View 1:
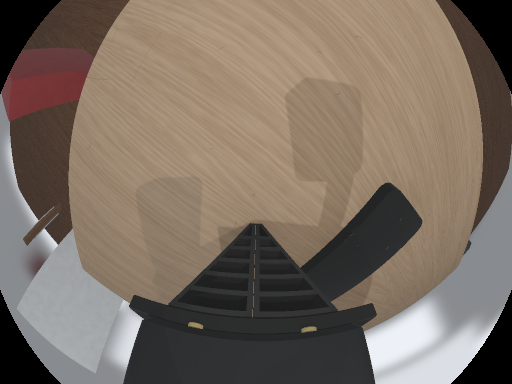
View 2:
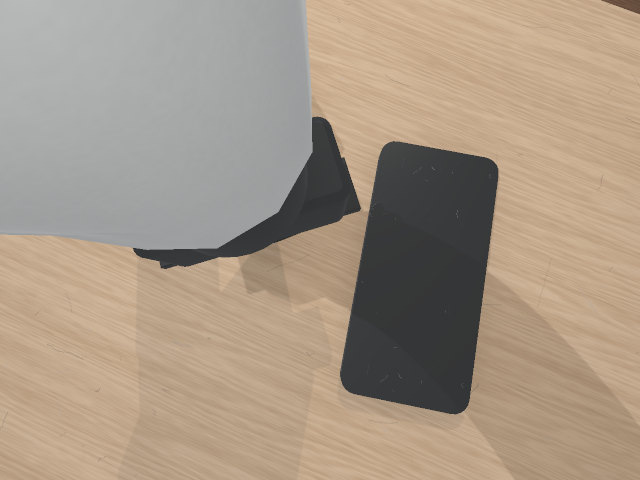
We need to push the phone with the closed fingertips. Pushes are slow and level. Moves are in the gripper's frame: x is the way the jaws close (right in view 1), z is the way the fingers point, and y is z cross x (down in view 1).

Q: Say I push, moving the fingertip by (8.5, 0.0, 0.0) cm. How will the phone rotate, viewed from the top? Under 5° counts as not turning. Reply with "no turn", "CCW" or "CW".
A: CW
